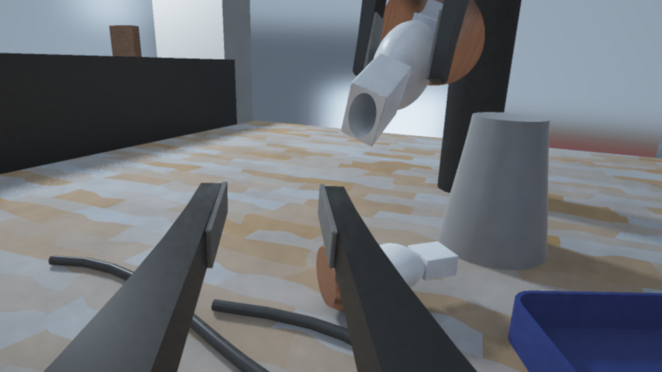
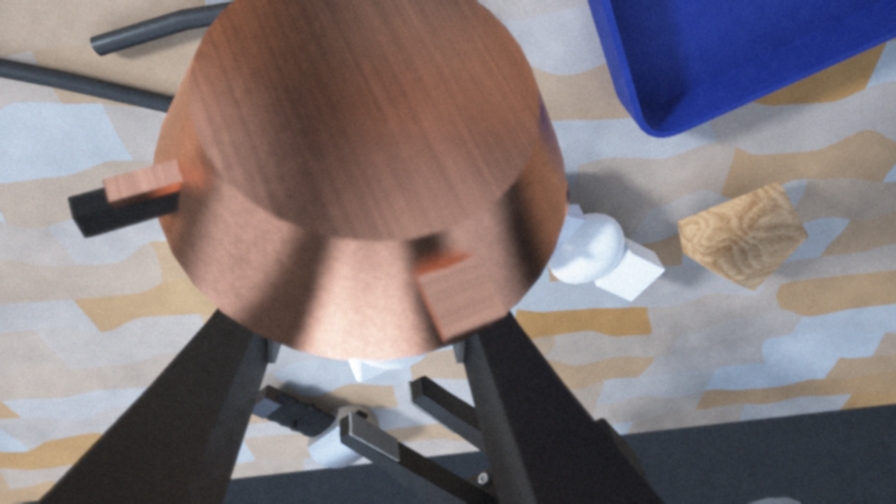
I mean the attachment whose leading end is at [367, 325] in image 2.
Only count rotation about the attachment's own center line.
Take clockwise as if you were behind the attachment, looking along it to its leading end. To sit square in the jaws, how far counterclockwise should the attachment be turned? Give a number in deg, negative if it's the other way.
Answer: -23

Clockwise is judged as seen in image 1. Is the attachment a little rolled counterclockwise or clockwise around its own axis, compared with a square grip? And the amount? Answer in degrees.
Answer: 23° clockwise
